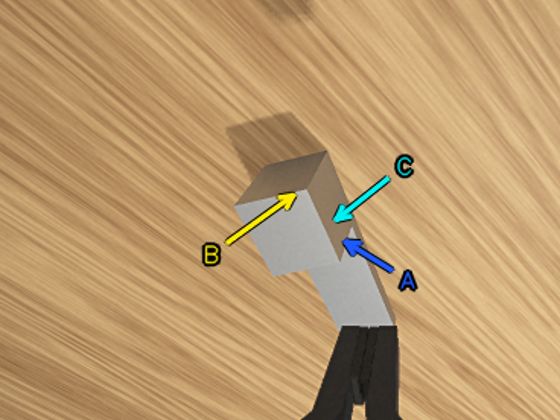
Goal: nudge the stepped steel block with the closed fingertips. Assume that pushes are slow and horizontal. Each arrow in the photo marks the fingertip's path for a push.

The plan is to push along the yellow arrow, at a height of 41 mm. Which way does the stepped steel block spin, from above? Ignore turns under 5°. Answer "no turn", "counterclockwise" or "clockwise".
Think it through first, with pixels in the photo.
The push goes from (227, 242) to (293, 195).
In the photo, it goes mostly right.
The center of mass is at (317, 236). Projected to the push's height, it's at (307, 260).
The push's line passes above the center of mass.
Pushing right, above the center of mass, turns it clockwise.
Answer: clockwise
